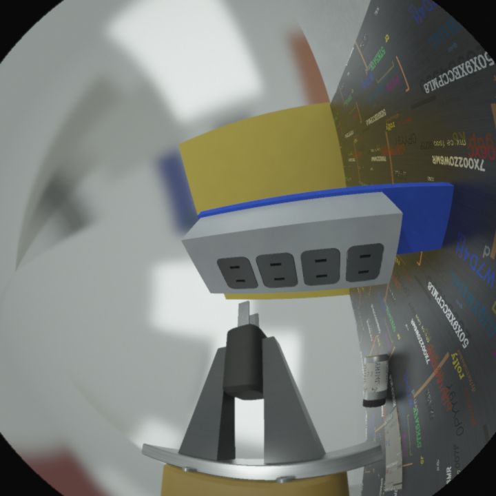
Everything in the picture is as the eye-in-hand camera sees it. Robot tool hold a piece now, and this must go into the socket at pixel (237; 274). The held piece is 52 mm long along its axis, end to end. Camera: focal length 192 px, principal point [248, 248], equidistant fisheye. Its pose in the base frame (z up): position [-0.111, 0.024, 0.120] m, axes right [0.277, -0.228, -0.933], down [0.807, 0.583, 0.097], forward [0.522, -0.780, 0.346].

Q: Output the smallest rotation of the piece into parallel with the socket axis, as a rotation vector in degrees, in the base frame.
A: [14, 0, 0]
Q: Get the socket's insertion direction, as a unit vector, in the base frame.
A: [0.00, -1.00, 0.00]
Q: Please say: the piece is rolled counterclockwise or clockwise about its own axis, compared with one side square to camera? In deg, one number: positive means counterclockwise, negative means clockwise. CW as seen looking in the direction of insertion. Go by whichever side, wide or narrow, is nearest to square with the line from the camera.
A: 25
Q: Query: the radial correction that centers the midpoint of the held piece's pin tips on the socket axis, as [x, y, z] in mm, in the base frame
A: [-4.1, 0.0, 13.2]
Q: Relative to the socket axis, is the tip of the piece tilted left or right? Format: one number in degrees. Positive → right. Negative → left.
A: -12
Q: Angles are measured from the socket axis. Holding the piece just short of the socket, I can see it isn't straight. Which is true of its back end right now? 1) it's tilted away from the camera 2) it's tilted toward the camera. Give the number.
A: 2
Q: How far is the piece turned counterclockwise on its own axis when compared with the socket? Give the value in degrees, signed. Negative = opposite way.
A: 9
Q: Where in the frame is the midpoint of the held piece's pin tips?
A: [248, 308]
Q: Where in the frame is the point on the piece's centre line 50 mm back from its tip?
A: [249, 393]
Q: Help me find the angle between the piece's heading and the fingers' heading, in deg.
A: 0 degrees
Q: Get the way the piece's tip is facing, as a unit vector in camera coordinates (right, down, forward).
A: [0.00, -0.54, 0.84]
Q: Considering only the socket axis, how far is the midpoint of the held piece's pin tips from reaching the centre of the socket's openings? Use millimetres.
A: 26 mm
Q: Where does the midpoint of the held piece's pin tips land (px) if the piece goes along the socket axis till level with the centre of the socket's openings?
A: [257, 277]
